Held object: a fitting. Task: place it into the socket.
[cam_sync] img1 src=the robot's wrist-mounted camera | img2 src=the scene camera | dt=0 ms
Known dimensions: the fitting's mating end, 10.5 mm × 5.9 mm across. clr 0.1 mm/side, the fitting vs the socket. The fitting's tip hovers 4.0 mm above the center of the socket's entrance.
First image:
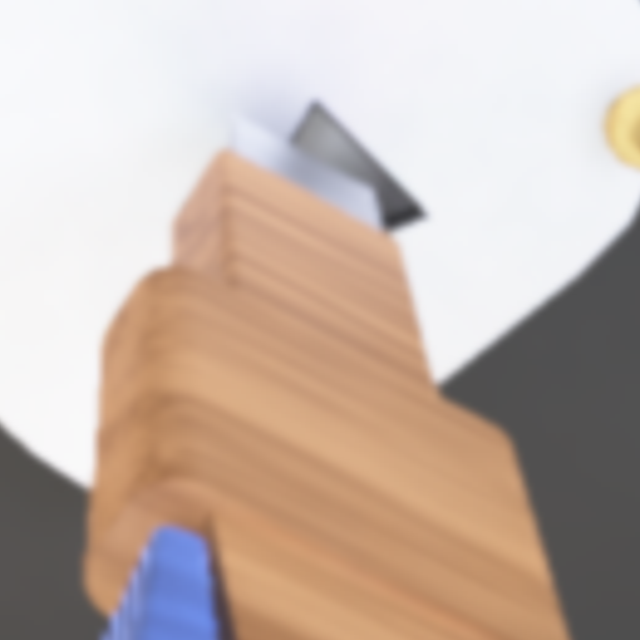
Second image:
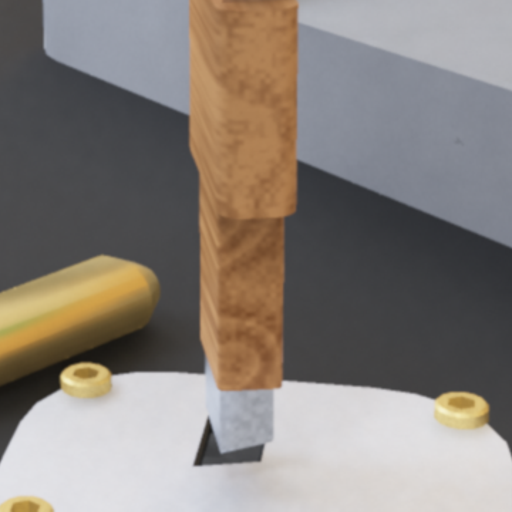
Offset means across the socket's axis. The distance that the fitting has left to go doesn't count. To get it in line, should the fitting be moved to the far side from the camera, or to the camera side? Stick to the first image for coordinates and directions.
To the far side from the camera, 2.9 mm.

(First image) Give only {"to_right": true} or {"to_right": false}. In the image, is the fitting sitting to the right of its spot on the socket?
{"to_right": false}

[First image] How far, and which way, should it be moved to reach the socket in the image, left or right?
3.6 mm right

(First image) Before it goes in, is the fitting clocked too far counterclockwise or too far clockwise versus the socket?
counterclockwise

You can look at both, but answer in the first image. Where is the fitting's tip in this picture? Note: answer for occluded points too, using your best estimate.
(279, 185)

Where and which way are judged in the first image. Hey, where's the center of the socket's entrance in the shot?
(335, 190)

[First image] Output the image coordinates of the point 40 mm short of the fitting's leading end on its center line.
(323, 529)

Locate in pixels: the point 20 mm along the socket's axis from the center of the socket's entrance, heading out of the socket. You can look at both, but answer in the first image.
(361, 331)

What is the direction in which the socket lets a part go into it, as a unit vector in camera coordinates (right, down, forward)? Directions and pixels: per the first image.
[0.03, -0.39, 0.92]

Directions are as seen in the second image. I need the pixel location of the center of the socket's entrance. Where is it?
(232, 443)

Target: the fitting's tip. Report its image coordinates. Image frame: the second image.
(240, 429)

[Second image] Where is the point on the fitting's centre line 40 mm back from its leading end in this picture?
(240, 65)

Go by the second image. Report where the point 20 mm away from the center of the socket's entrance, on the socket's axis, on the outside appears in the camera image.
(232, 272)

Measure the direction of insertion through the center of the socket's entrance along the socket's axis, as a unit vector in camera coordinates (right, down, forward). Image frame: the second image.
[0.04, 0.95, 0.30]

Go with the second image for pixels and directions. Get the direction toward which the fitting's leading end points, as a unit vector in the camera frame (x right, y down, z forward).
[0.04, 0.95, 0.30]

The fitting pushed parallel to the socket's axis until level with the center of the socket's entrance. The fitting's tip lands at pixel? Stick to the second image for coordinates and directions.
(240, 463)

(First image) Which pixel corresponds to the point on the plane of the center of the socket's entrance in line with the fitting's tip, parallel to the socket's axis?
(276, 160)

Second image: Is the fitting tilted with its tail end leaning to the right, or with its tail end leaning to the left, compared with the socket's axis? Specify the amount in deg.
0.0°

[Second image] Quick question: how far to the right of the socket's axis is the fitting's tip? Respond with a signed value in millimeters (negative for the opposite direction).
0.8

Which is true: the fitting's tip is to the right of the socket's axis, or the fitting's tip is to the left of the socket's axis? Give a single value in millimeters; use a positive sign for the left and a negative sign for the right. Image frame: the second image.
-0.8
